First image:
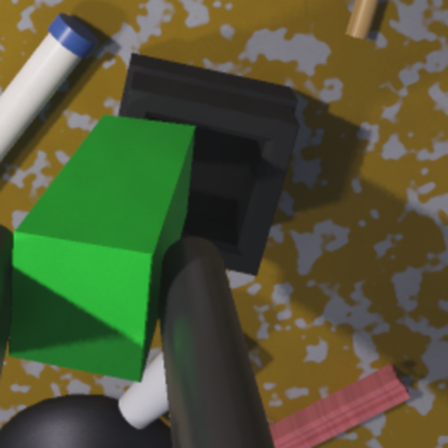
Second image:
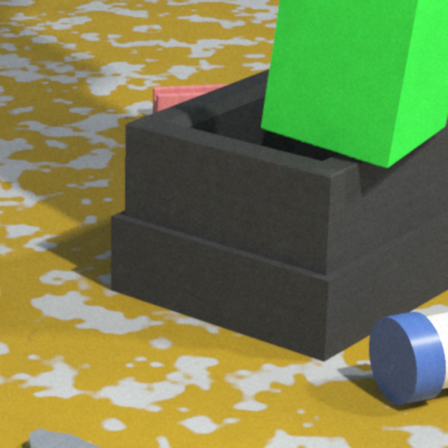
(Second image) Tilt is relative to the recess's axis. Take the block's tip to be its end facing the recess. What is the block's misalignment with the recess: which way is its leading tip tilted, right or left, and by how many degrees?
Left, 5.8 degrees
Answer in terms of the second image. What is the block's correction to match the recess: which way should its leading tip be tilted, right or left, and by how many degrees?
Right, 5.8 degrees
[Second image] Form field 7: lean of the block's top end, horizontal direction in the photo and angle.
Right, 5.8°
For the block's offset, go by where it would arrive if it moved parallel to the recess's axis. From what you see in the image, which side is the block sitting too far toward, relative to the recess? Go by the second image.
The right
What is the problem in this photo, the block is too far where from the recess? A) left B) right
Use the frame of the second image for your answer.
B
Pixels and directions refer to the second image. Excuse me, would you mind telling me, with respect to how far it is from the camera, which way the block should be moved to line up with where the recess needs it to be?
Farther from the camera
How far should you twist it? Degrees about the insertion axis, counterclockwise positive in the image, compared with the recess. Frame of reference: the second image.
-7.7
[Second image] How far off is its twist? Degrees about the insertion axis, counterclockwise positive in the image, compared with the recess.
+7.7
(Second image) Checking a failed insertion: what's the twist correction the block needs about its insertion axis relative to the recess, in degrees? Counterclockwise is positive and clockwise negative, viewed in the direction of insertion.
-7.7°
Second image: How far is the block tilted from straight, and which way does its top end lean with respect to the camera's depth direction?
4.1 degrees, top end toward the camera
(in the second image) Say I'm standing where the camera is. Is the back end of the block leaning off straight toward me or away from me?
Toward
